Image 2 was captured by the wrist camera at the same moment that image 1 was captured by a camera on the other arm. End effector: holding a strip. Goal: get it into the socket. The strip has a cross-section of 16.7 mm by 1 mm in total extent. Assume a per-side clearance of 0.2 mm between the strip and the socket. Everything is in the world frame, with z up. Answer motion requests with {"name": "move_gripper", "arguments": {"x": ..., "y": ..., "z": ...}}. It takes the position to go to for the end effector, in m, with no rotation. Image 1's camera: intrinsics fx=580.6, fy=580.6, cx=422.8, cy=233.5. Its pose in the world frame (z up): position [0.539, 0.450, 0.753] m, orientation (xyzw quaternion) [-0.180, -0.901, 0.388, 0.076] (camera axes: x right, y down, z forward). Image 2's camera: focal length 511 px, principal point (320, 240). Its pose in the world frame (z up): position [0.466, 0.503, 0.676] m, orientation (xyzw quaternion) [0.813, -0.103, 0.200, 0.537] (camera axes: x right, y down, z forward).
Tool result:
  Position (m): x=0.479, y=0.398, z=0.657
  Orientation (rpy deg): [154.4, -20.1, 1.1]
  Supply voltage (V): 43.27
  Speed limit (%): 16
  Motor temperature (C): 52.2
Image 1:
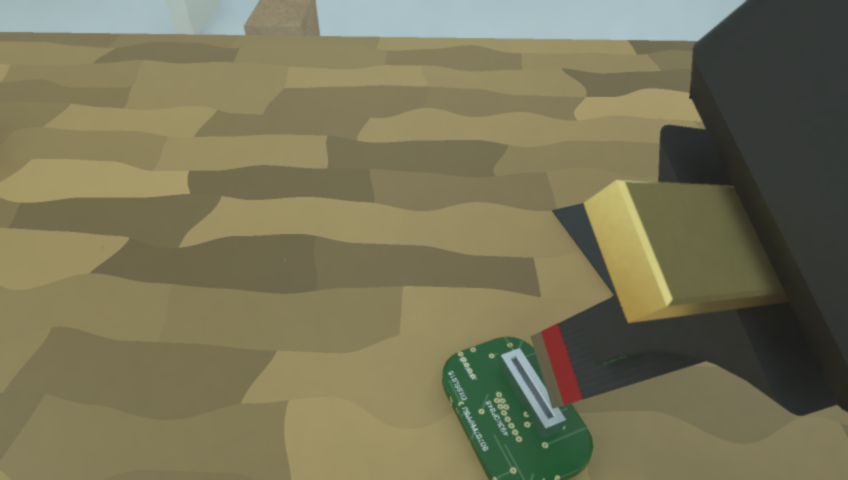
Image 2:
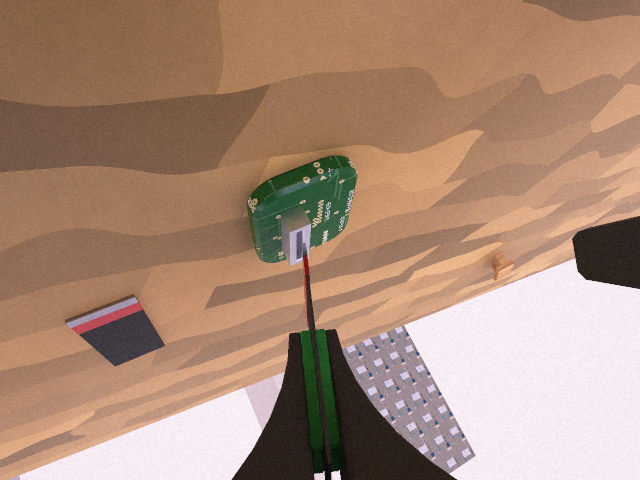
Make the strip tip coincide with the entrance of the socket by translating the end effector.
{"name": "move_gripper", "arguments": {"x": 0.481, "y": 0.397, "z": 0.651}}
